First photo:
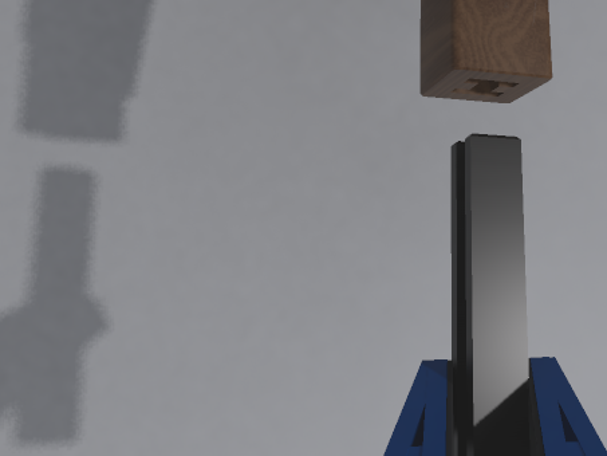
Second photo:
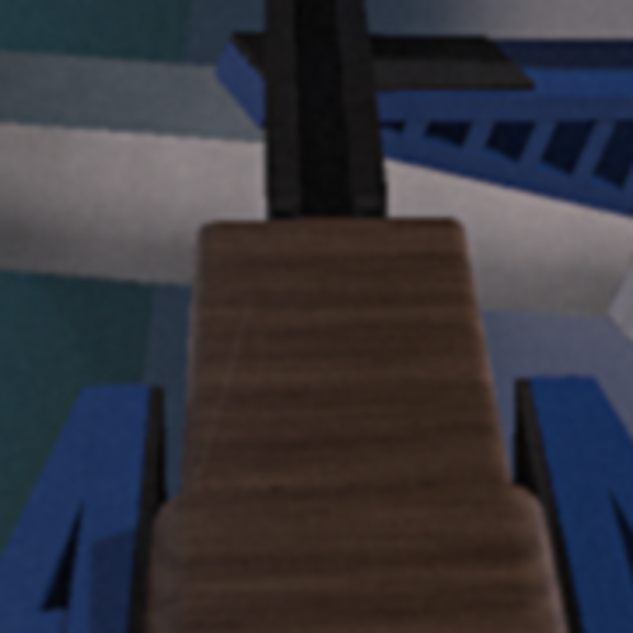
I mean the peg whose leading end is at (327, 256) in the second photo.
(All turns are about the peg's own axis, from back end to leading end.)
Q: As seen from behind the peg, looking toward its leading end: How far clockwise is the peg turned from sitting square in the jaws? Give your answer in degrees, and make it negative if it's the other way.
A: 21
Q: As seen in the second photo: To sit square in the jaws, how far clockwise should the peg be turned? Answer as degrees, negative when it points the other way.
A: 21
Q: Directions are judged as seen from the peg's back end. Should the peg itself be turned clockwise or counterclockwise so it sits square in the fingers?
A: counterclockwise
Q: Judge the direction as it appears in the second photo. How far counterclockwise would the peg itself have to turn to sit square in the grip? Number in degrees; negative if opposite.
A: -21
